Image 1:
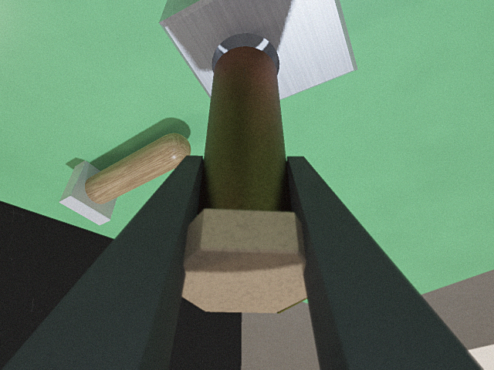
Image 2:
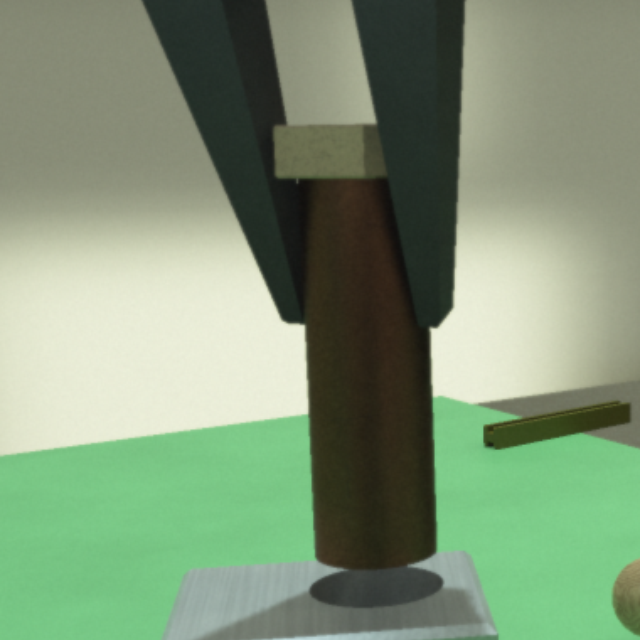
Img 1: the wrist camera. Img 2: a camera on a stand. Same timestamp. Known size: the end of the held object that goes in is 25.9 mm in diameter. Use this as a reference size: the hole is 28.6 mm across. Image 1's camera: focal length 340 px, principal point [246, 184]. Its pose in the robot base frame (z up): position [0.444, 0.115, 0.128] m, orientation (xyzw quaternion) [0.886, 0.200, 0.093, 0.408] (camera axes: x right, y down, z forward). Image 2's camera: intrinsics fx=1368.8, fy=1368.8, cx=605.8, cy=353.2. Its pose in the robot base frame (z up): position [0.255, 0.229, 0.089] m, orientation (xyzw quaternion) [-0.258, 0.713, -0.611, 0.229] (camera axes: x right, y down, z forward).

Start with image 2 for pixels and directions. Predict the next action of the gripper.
It's lined up and straight, so guide it straight in.
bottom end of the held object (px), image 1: [245, 76]
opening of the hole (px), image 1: [245, 66]
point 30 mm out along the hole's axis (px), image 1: [245, 110]
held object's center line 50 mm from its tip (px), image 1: [244, 165]
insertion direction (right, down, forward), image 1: [0.00, -0.76, 0.65]
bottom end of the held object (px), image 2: [376, 551]
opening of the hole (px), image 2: [376, 585]
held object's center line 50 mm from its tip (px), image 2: [367, 319]
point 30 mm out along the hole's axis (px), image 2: [371, 448]
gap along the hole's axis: 7.5 mm
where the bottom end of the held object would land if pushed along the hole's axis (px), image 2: [377, 585]
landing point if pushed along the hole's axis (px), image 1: [245, 66]
